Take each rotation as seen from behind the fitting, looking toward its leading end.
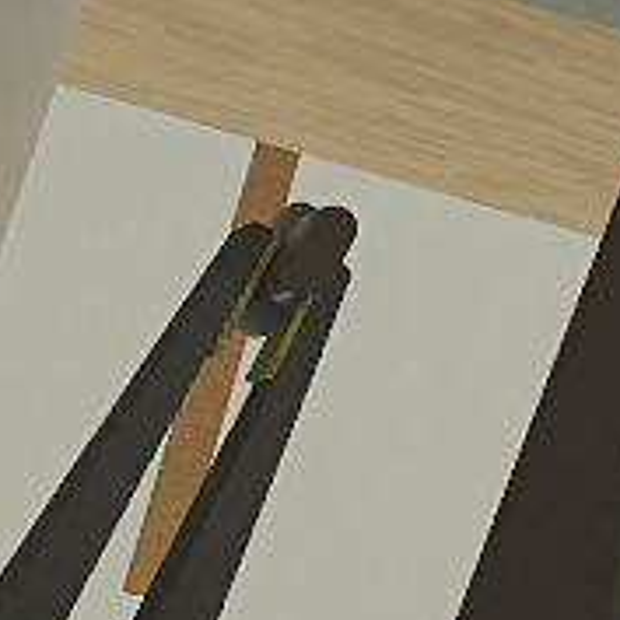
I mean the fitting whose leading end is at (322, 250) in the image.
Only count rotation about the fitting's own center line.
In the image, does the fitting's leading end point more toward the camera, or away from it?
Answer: Toward
